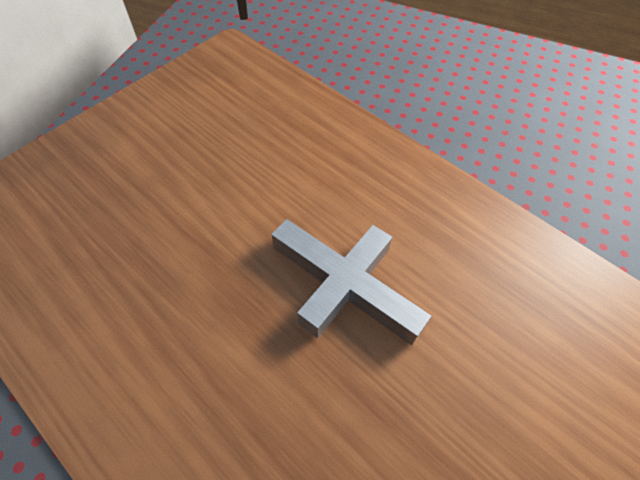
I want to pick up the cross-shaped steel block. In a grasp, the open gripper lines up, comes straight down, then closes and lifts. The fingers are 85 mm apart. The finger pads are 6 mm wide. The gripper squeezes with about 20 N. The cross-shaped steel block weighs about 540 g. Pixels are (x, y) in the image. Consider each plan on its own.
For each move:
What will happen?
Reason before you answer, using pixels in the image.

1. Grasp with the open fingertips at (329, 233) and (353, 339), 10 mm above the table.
Way in: clear.
The fingers overlap it by 11 mm from their tips.
They meet a corner or a slope.
That's too steep for friction to hold.
Answer: It slips out as the fingers close.

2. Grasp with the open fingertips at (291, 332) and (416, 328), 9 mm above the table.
Way in: a finger hits the cross-shaped steel block at (426, 319).
Answer: A finger hits the cross-shaped steel block on the way in.
